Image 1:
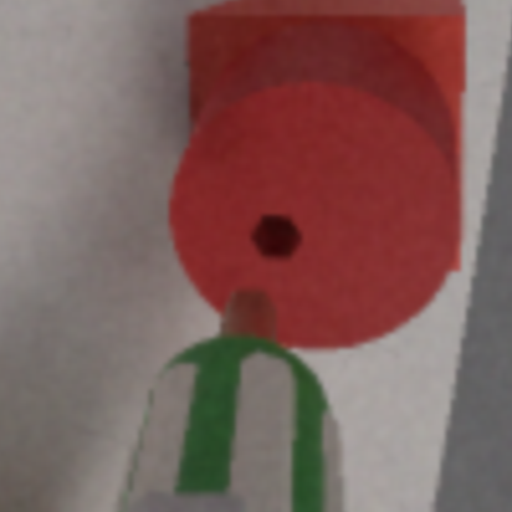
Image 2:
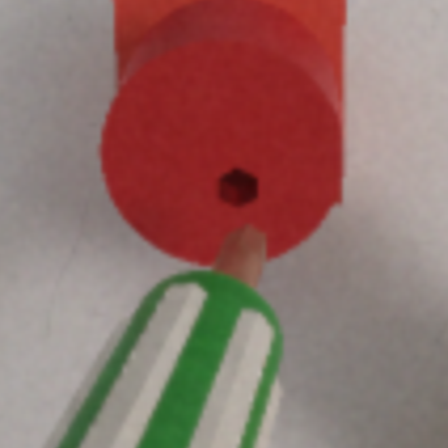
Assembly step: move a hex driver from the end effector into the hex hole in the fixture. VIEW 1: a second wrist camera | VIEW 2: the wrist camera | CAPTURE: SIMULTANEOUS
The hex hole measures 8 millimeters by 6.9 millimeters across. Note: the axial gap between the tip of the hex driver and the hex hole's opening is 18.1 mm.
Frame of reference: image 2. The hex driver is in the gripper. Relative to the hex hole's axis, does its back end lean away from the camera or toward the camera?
Toward
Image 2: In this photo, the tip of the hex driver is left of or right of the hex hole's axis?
Right
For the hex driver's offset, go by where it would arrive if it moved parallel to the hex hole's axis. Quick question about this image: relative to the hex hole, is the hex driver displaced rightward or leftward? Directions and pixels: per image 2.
It's displaced rightward.
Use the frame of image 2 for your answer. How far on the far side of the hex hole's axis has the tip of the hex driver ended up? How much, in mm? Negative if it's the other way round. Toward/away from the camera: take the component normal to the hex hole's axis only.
1.8
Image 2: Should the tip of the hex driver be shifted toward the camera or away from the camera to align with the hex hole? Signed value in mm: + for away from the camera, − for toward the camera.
-1.8
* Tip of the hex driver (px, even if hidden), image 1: [250, 309]
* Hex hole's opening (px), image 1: [276, 237]
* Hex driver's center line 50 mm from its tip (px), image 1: [232, 480]
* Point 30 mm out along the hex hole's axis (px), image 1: [254, 336]
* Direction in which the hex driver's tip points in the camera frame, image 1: [-0.07, -0.17, 0.98]
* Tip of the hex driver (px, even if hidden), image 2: [247, 244]
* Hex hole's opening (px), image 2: [237, 188]
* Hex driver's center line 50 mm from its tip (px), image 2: [183, 394]
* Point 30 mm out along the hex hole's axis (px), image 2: [229, 267]
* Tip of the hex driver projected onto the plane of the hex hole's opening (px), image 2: [251, 198]
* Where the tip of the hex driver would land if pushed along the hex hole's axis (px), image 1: [263, 252]
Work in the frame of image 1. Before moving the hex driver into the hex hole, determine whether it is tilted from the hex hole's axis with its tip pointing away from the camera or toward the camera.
Away
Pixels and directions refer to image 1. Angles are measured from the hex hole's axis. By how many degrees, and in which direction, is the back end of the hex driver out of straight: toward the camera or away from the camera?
7.9°, toward the camera
